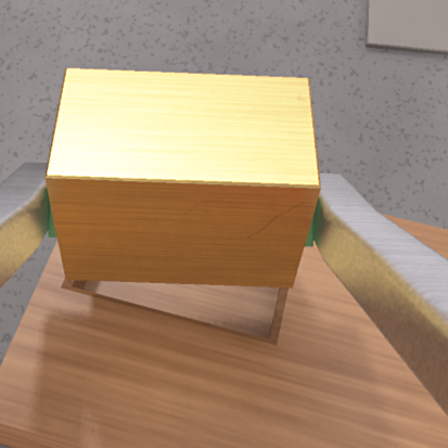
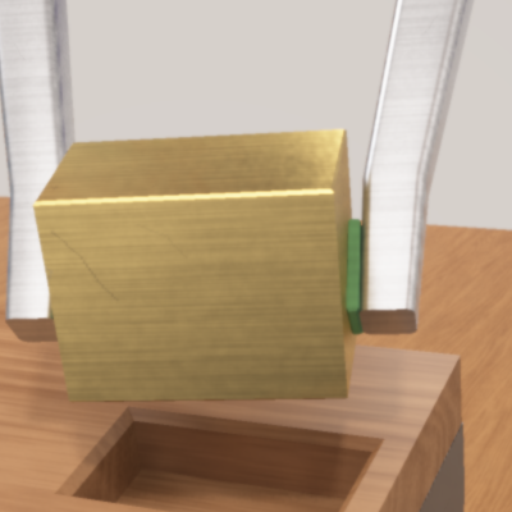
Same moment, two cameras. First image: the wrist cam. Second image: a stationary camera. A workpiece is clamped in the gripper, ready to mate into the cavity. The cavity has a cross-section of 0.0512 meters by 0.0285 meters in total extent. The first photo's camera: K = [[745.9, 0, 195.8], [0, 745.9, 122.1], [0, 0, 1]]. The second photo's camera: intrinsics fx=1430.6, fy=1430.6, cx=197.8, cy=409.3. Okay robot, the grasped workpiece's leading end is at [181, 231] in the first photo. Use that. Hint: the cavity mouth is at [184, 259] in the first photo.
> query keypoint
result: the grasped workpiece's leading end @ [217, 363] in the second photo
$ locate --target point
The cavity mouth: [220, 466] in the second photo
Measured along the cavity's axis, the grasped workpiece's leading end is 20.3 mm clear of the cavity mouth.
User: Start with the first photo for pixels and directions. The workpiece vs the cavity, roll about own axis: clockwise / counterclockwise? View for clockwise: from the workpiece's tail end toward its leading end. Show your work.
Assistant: Across its leading end, its midline runs from [75, 227] to [286, 235]
Matched to the cavity, that would run from [81, 206] to [285, 257]
So it's rolled about 14° counterclockwise
=> Counterclockwise
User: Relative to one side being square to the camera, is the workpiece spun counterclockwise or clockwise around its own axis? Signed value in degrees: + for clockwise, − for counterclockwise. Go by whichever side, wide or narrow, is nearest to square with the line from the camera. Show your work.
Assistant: Across its leading end, its midline runs from [75, 227] to [286, 235]
Square to the camera, that would run from [75, 227] to [286, 235]
So it's rolled about 0°
=> 0
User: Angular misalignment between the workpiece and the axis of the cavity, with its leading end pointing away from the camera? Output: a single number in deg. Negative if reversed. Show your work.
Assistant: Leading end at [181, 231]
30 mm back along its center line: [184, 152]
If it were straight, that would be at [184, 152]
The difference has a component of 0.0 px towards the camera
At about 3.88 px/mm, that's 0.0 / 3.88 = 0.0 mm
Its tail end leans asin(0.0 / 30) = 0° that way
=> 0
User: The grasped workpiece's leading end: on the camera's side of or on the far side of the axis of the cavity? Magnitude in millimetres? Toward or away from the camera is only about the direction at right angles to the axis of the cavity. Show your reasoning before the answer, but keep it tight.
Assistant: The first photo: leading end at [181, 231], cavity at [184, 259]
The second photo: leading end at [217, 363], cavity at [220, 466]
Let g be the gap along the axis, d the offset away from the first photo's camera, and s the offset to the right in the first photo
s ≈ -1.0 mm
In the first photo it looks 6.5 mm out along the axis: 0.5 g + 0.87 d = 6.5
In the second photo it looks 19.1 mm out along the axis: 0.84 g - 0.53 d + 0.12 s = 19.1
Solving: g = 20.3 mm, d = -4.2 mm
=> Camera's side, 4.2 mm
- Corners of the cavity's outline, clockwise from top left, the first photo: [108, 193], [291, 238], [270, 335], [71, 282]
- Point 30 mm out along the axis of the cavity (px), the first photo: [187, 193]
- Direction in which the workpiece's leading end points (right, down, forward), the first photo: [-0.04, 0.64, 0.76]
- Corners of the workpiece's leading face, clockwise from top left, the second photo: [104, 331], [356, 325], [345, 398], [72, 402]
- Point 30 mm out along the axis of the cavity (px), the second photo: [203, 327]
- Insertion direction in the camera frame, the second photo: [0.11, 0.85, 0.51]
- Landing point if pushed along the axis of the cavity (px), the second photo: [229, 454]
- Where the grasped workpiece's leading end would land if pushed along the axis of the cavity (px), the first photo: [179, 273]
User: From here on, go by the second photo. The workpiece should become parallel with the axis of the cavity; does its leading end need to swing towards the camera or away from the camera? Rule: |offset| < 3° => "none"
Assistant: none
